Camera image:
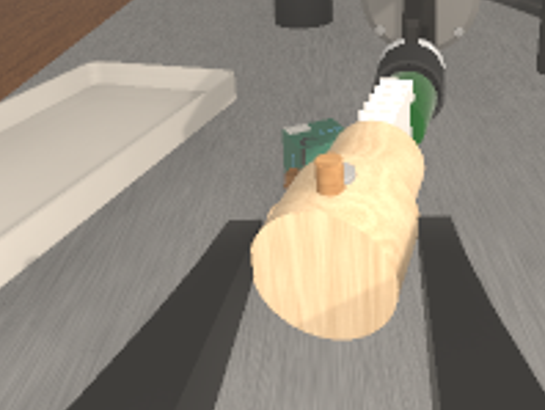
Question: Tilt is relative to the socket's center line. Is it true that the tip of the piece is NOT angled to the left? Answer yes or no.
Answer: yes

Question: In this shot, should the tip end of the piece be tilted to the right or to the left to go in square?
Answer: It should be tilted to the left.

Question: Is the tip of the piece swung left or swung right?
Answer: It's swung right.

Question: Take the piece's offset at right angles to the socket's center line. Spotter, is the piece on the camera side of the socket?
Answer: Yes

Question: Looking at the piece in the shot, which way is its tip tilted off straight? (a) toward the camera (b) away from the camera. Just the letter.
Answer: a

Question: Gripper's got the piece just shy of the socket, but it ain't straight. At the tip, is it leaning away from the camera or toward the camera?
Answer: Toward

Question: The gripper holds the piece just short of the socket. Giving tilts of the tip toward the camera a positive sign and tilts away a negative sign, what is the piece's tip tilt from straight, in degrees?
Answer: +5°
